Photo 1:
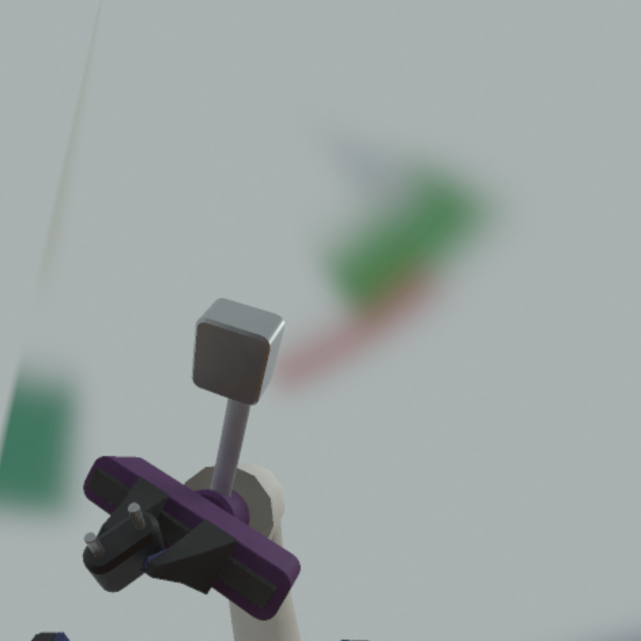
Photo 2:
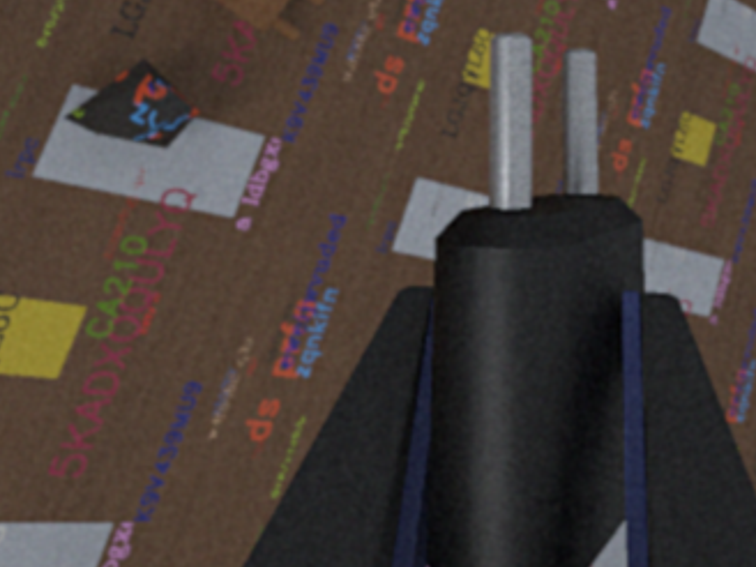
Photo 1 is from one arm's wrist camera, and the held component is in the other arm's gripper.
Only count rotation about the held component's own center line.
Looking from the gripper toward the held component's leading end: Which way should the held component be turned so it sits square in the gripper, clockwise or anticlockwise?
clockwise
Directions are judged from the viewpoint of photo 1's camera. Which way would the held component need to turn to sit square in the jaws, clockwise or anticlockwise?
anticlockwise
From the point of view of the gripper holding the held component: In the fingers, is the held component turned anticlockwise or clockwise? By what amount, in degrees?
17.9 degrees anticlockwise
